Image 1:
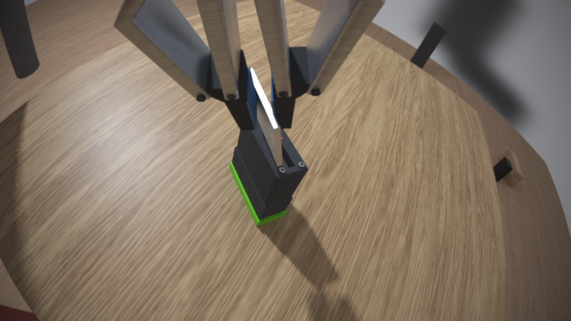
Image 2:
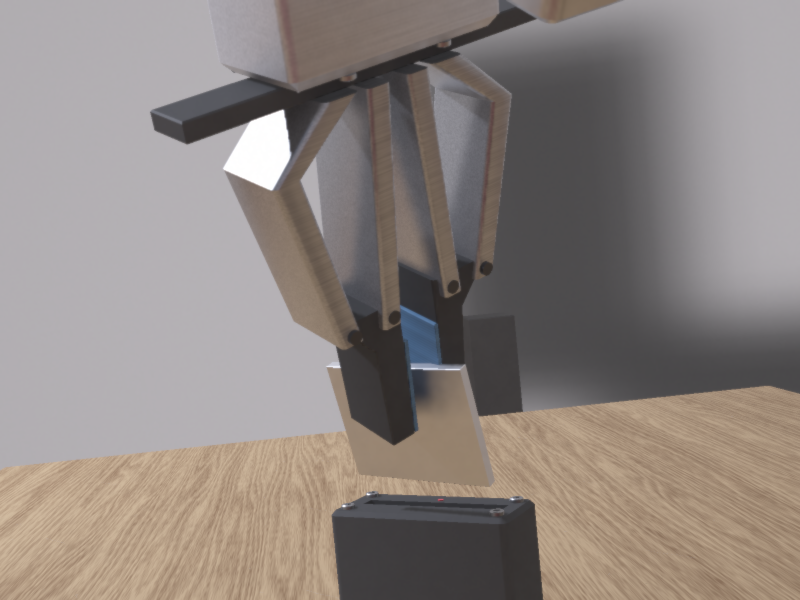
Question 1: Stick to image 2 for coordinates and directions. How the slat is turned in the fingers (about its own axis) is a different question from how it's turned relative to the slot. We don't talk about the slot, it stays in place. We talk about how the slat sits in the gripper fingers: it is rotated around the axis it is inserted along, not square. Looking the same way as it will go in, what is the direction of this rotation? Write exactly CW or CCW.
CCW
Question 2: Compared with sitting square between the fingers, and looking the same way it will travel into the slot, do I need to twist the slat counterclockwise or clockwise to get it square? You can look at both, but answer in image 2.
clockwise
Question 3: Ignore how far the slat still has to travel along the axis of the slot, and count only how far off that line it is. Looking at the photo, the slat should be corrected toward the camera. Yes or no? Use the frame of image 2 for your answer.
No
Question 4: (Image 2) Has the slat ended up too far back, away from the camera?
No
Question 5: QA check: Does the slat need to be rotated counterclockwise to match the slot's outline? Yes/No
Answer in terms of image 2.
Yes
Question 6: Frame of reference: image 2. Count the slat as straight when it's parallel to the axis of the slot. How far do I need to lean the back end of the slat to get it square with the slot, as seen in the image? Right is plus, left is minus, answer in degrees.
9°
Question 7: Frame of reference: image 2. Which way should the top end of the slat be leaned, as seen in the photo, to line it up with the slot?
Right
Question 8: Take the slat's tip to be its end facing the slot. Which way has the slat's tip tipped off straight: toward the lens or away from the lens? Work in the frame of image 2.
Away from the lens, by 17°.
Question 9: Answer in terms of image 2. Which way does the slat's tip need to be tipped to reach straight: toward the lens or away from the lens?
Toward the lens, by 17°.
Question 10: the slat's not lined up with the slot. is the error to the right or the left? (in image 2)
to the left
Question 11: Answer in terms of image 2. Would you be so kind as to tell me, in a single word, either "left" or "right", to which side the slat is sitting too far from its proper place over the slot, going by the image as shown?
left
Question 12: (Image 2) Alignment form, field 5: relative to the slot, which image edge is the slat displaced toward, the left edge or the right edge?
Left edge
